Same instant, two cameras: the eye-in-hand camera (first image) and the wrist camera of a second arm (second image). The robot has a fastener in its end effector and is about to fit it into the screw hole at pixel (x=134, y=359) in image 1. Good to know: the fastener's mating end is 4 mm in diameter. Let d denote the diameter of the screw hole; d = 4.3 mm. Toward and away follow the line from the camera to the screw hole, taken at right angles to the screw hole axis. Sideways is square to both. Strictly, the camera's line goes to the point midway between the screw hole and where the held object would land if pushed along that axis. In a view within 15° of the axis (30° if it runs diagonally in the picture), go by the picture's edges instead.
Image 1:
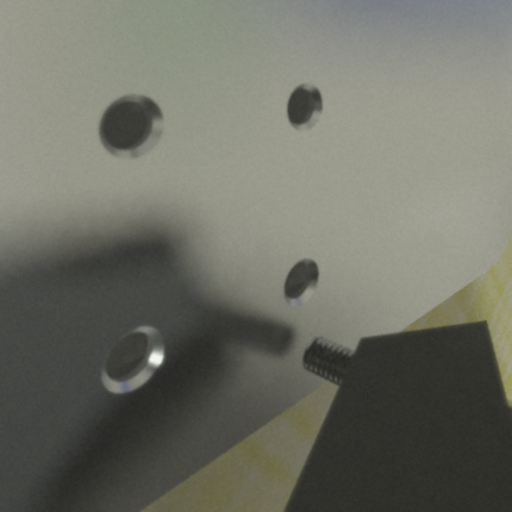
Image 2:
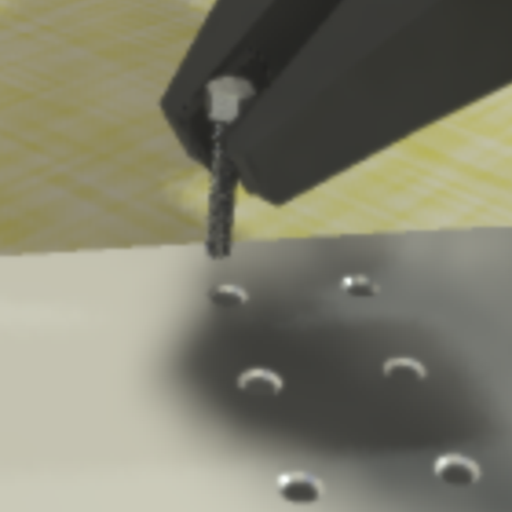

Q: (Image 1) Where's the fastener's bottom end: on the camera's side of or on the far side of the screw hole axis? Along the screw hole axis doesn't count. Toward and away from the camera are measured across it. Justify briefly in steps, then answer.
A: Image 1: tip at [313, 352], screw hole at [134, 359]
Image 2: tip at [217, 253], screw hole at [360, 286]
Let g be the gap along the axis, d the offset away from image 1's camera, and s the offset downward in image 1
s ≈ -8.0 mm
In image 1 it looks 16.1 mm out along the axis: 0.64 g + 0.77 d + 0.08 s = 16.1
In image 2 it looks -21.4 mm across the axis (right is positive): -0.92 d + 0.39 s = -21.4
Solving: g = 2.3 mm, d = 19.9 mm
Final answer: far side
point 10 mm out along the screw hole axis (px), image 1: [201, 403]
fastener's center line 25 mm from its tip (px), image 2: [230, 101]
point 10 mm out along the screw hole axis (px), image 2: [367, 227]
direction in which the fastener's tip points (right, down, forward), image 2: [-0.09, 0.81, 0.58]
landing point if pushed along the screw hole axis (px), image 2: [216, 266]
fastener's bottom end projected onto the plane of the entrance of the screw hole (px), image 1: [299, 346]

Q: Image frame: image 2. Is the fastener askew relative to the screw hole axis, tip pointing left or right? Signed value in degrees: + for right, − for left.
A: -1

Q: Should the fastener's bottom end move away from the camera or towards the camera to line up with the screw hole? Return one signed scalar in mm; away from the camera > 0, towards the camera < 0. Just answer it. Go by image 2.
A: -1.8

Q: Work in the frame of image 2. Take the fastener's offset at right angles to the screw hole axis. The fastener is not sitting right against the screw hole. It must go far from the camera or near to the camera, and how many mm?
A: Near to the camera, by 1.8 mm.
